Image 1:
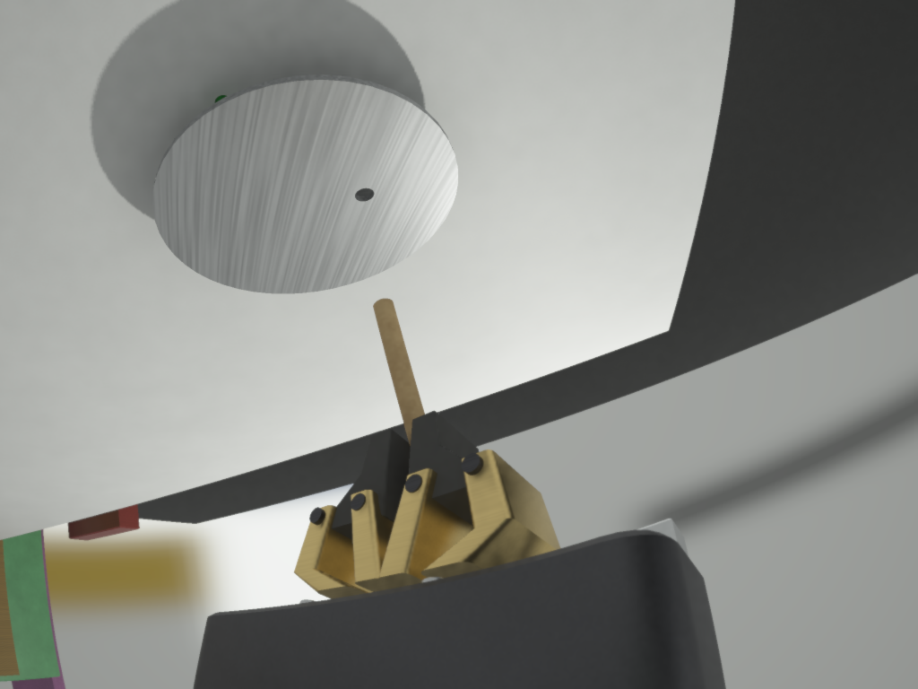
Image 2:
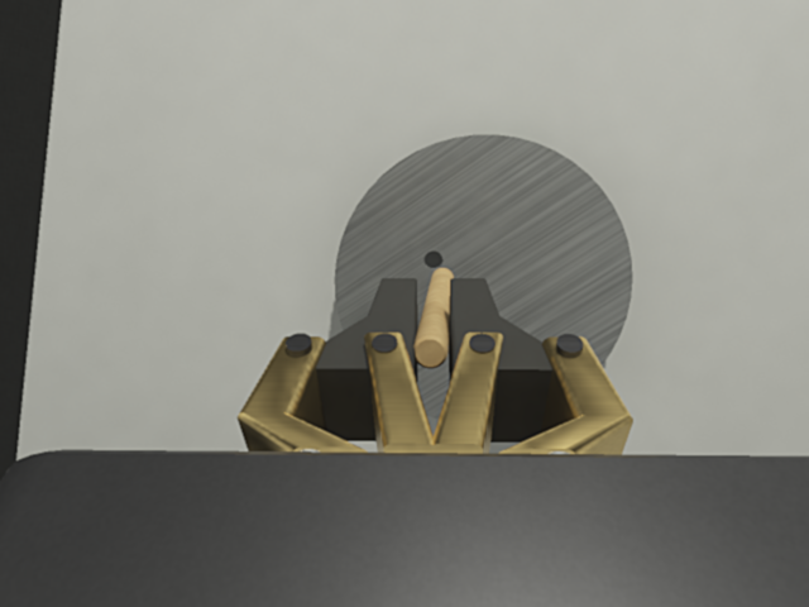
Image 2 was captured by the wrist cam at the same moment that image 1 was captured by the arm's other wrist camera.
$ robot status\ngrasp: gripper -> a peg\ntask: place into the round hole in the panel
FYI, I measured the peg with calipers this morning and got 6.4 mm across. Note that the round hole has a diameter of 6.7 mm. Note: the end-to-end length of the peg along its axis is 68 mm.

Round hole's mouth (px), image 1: [364, 194]
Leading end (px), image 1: [382, 303]
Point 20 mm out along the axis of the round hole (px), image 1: [373, 239]
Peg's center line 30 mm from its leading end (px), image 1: [406, 392]
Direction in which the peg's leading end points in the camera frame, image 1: [-0.29, -0.86, 0.41]
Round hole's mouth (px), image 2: [433, 260]
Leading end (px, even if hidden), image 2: [442, 278]
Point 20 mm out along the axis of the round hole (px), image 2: [433, 270]
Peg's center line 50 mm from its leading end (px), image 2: [434, 326]
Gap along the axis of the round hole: 41.9 mm
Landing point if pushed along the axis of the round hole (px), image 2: [441, 254]
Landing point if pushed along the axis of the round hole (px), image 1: [362, 201]
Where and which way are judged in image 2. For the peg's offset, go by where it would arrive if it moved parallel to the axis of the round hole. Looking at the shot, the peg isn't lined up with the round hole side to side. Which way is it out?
Right
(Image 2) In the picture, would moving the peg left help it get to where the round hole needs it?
Yes
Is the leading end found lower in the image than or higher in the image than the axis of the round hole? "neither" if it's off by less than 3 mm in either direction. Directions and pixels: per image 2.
neither
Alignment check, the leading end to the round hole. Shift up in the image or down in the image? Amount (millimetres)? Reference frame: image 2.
Down, 2.0 mm
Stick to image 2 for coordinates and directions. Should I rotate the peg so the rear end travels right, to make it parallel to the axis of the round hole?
Yes
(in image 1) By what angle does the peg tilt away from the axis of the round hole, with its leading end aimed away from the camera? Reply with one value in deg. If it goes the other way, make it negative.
1
